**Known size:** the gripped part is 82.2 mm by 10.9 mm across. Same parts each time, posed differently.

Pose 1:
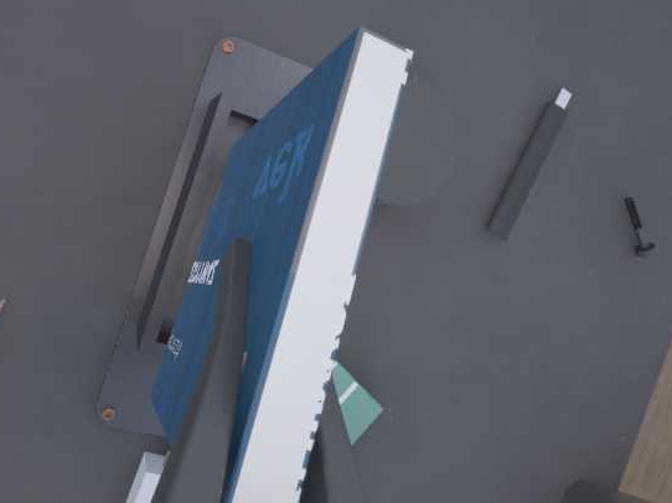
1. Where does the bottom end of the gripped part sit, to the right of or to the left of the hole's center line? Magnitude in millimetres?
3.7 mm left

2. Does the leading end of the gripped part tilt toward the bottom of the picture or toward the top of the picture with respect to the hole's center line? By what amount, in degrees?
11° down

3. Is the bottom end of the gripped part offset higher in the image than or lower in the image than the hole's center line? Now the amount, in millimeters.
10.4 mm lower

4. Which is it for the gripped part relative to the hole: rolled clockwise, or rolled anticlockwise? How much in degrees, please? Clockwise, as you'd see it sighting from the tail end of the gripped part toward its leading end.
2° clockwise
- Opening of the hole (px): [212, 230]

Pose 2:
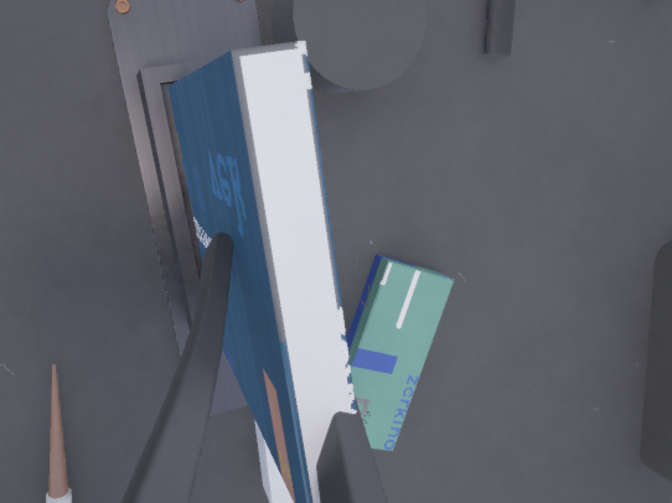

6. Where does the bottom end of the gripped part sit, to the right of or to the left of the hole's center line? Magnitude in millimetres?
0.8 mm right

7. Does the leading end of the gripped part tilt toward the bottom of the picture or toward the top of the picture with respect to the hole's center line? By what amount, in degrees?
0°

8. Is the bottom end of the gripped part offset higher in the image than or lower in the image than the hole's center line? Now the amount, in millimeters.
0.1 mm higher

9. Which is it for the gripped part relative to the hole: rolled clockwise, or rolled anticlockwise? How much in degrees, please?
0°
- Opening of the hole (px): [207, 214]
